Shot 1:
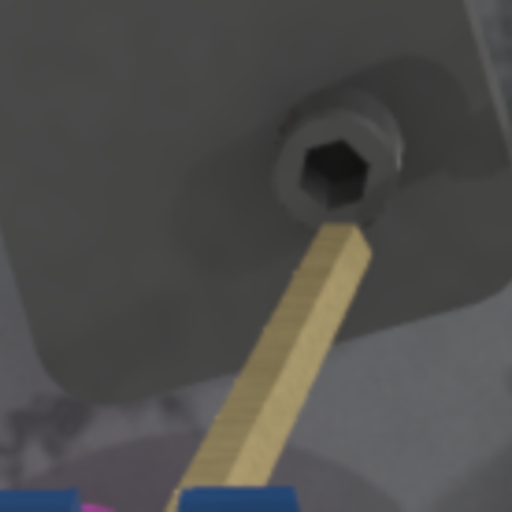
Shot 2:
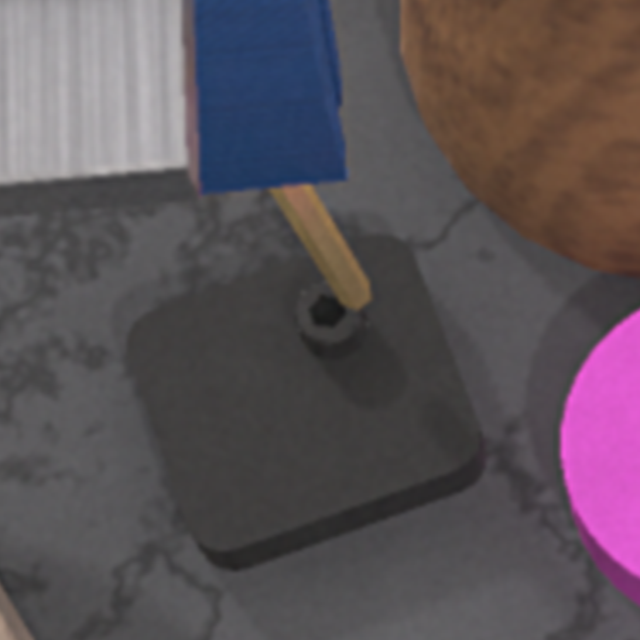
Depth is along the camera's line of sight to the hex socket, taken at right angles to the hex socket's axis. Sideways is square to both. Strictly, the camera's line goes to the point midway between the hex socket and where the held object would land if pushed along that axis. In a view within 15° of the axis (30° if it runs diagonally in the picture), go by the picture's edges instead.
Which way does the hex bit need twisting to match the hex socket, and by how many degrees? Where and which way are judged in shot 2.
Counterclockwise, 15°

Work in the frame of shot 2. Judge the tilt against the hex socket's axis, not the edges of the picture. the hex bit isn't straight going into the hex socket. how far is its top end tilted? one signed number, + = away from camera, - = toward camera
-4°

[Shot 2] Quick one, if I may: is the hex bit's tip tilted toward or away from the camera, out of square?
Away

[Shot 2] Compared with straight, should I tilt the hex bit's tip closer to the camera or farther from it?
Closer to the camera.

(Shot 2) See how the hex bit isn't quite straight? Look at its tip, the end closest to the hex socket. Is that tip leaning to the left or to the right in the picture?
Right

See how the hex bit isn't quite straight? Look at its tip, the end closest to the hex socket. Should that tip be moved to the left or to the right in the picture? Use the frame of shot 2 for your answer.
Left

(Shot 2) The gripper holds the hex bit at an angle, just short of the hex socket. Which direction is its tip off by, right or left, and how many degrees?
Right, 5 degrees

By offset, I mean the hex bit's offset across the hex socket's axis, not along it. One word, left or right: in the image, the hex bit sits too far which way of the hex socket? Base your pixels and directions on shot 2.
right
